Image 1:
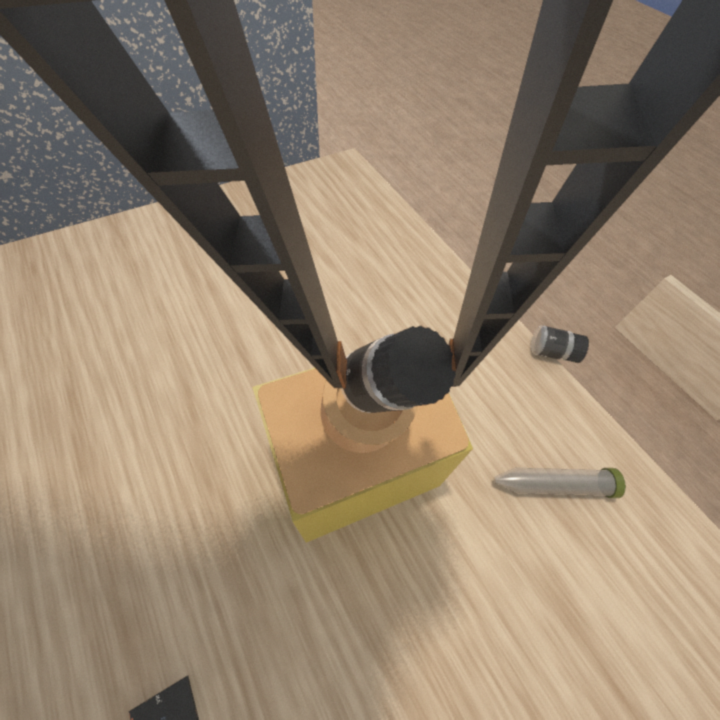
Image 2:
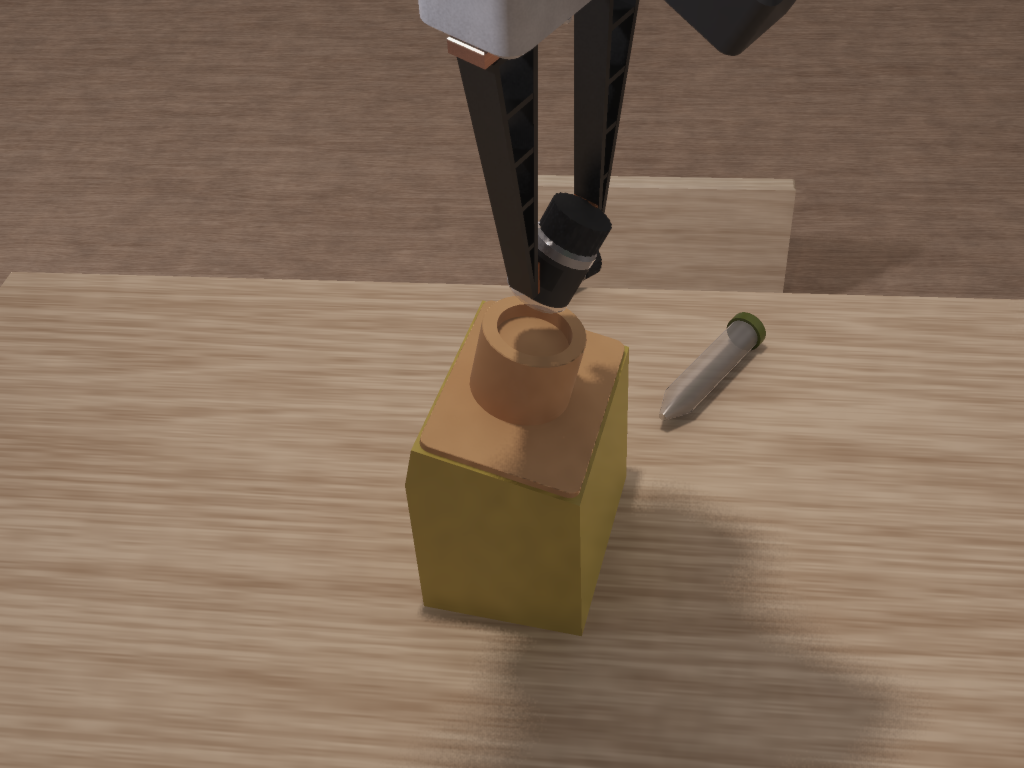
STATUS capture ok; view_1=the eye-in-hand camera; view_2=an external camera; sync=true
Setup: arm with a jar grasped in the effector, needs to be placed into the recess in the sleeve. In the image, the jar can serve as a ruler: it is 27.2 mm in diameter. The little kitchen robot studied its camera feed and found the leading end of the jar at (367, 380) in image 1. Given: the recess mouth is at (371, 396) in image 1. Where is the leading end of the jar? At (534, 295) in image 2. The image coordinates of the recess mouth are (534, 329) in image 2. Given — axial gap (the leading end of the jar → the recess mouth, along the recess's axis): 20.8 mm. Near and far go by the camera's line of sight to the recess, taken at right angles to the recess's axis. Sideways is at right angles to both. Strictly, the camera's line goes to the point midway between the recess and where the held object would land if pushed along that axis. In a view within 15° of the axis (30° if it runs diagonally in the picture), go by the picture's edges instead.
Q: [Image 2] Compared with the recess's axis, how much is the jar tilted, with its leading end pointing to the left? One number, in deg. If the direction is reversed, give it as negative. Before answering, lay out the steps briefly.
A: Leading end at (534, 295)
30 mm back along its center line: (569, 235)
If it were straight, that would be at (549, 236)
The difference has a component of 19.3 px to the right
At about 2.57 px/mm, that's 19.3 / 2.57 = 7.5 mm
Its rear end leans asin(7.5 / 30) = 14° that way, so its leading end points to the left
So: 14
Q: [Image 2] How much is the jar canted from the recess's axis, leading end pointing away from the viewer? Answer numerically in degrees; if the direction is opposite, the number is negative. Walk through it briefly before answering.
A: If it were straight, the jar would be seen about 51° from end-on
It's seen about 64° from end-on
Its rear end leans 64 - 51 = 13° away from the viewer, so its leading end points toward the viewer
So: -13
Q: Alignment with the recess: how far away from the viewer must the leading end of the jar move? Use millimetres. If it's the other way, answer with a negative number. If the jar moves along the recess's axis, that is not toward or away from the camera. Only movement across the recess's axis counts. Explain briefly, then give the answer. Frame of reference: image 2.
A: Image 2: leading end at (534, 295), recess at (534, 329)
Image 1: leading end at (367, 380), recess at (371, 396)
Let g be the gap along the axis, d the offset away from image 2's camera, and s the offset to the right in image 2
s ≈ -3.5 mm
In image 2 it looks 13.5 mm out along the axis: 0.76 g + 0.65 d = 13.5
In image 1 it looks 4.7 mm out along the axis: 0.28 g + 0.82 d - 0.5 s = 4.7
Solving: g = 20.7 mm, d = -3.5 mm
So: 3.5
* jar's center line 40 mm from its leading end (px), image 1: (421, 365)
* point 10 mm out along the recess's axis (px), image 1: (374, 390)
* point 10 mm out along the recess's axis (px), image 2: (539, 311)
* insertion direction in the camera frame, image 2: [-0.17, 0.70, 0.70]
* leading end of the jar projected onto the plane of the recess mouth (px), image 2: (525, 332)
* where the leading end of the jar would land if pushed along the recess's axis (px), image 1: (361, 392)
